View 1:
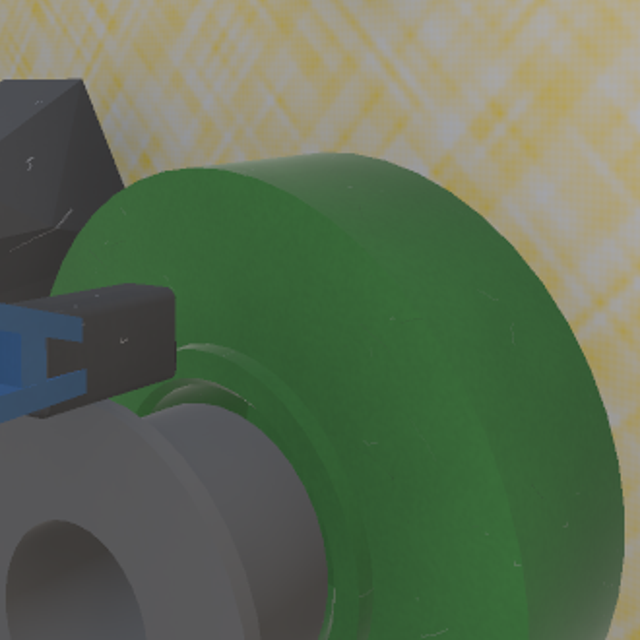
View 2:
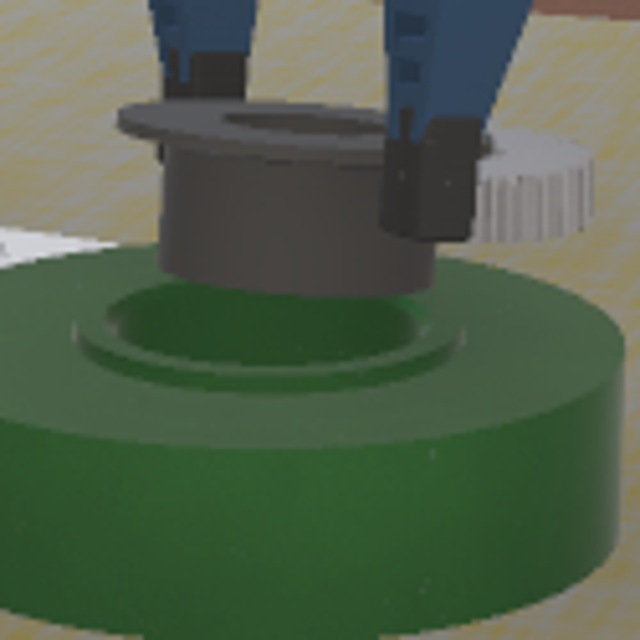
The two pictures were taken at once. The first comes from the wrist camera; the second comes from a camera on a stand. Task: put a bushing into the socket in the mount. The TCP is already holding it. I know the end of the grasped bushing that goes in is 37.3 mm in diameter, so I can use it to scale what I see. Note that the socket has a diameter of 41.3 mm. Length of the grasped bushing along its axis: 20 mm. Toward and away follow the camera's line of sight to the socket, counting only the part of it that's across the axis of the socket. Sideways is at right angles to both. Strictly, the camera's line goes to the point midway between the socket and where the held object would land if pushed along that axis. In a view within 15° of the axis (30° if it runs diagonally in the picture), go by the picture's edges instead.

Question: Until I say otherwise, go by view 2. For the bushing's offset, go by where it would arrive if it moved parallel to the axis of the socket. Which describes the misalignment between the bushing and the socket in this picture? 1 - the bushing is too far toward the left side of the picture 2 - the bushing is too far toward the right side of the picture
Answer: 2
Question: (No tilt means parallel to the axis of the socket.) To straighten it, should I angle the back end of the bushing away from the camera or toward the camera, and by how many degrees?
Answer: Toward the camera, 7 degrees
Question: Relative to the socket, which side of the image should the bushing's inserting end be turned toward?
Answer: Right
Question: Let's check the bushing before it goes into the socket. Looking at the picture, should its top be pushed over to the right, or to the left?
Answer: Left
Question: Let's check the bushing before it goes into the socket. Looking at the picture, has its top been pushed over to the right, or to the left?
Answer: Right
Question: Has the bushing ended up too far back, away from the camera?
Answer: Yes
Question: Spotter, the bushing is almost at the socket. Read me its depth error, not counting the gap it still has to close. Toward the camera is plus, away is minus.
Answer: -4.5 mm
